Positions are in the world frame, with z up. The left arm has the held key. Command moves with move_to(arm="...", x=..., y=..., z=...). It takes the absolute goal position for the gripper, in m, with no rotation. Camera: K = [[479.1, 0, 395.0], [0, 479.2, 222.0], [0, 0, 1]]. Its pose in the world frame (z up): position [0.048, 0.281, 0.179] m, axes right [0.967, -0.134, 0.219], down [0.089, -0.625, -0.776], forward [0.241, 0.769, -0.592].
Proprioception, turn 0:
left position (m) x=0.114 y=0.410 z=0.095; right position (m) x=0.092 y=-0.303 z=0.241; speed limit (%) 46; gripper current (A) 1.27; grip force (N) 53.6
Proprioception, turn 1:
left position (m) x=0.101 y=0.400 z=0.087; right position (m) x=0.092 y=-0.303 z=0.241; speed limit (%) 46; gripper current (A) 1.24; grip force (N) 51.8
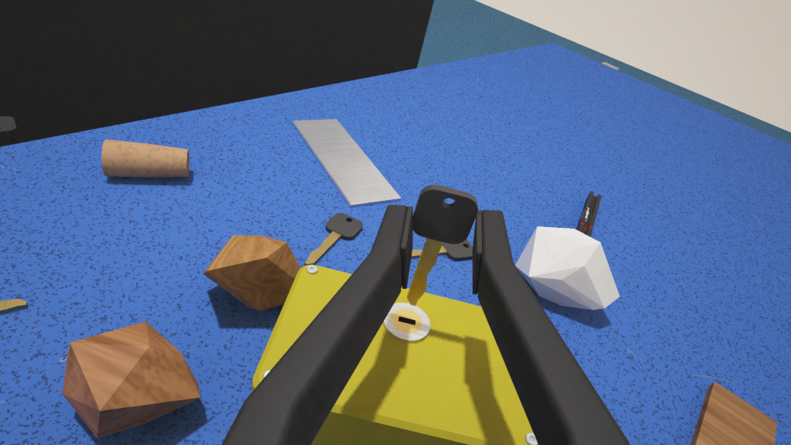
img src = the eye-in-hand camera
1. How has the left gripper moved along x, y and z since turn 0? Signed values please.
x=-0.013 y=-0.010 z=-0.008
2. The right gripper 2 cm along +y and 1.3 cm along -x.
move_to(arm="right", x=0.079, y=-0.283, z=0.241)
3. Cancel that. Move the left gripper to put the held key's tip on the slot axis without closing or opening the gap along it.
move_to(arm="left", x=0.101, y=0.400, z=0.087)
